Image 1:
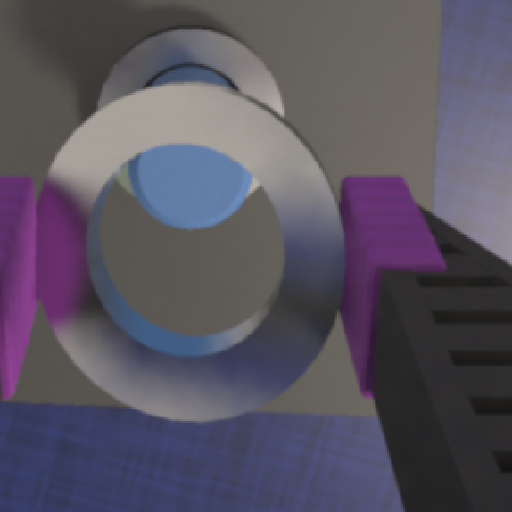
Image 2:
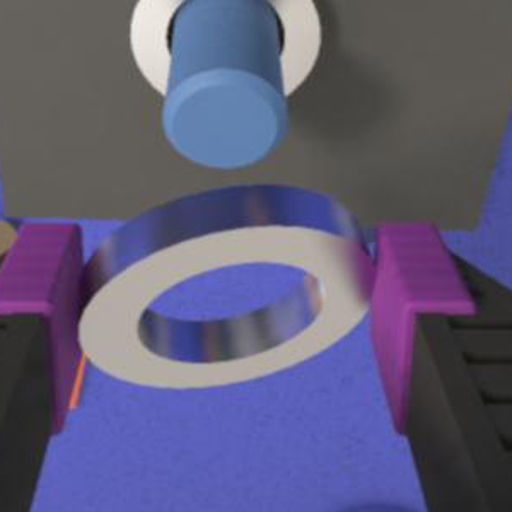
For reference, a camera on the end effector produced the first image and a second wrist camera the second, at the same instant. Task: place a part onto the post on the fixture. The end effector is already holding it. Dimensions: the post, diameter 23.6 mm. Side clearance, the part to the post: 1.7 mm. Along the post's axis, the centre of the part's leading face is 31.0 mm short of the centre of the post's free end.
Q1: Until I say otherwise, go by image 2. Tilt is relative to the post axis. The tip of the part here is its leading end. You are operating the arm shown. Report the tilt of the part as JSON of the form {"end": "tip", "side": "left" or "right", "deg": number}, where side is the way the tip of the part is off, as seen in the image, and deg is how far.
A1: {"end": "tip", "side": "left", "deg": 10}
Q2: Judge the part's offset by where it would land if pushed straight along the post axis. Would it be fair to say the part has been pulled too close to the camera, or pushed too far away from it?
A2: pushed
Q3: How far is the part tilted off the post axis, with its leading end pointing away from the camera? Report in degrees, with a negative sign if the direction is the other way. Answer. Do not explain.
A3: -10
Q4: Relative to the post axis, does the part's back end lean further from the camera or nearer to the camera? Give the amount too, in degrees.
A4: further, 10°
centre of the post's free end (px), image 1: [191, 170]
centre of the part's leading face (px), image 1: [191, 234]
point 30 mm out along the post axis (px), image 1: [192, 245]
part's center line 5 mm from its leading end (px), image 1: [185, 244]
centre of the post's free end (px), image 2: [225, 127]
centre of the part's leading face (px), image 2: [224, 273]
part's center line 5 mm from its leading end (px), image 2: [230, 305]
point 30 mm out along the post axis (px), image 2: [224, 258]
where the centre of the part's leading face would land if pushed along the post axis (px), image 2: [225, 135]
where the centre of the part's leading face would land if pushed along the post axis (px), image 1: [190, 159]
